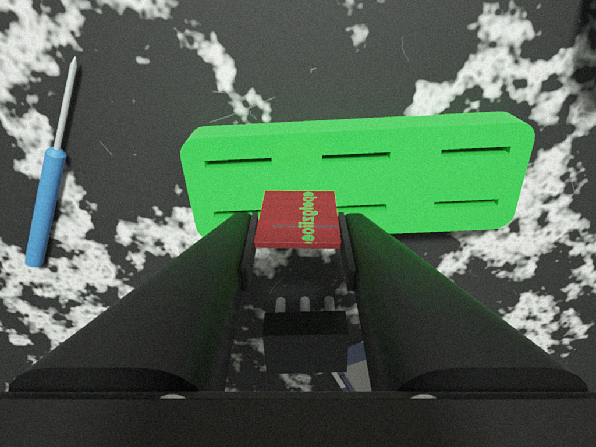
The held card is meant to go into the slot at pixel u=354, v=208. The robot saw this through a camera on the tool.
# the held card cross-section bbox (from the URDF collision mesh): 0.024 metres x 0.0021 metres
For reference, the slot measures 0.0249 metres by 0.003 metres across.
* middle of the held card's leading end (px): (299, 193)
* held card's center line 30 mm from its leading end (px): (297, 241)
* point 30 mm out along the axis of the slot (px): (366, 252)
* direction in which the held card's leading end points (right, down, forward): [0.02, -0.52, 0.86]
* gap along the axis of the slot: 13.4 mm
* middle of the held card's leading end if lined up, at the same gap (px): (359, 226)
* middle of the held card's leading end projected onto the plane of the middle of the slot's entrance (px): (299, 177)

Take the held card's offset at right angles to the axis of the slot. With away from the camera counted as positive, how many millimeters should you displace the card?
16.8 mm

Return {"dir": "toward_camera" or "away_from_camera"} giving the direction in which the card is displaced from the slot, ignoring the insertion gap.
{"dir": "toward_camera"}

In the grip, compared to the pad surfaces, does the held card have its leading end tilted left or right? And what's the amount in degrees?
right, 1 deg

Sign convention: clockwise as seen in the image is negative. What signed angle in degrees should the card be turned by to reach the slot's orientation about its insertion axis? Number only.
3

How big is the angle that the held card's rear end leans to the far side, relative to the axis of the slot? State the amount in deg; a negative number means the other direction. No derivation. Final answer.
+1

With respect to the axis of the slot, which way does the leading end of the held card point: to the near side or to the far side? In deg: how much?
near side, 1 deg
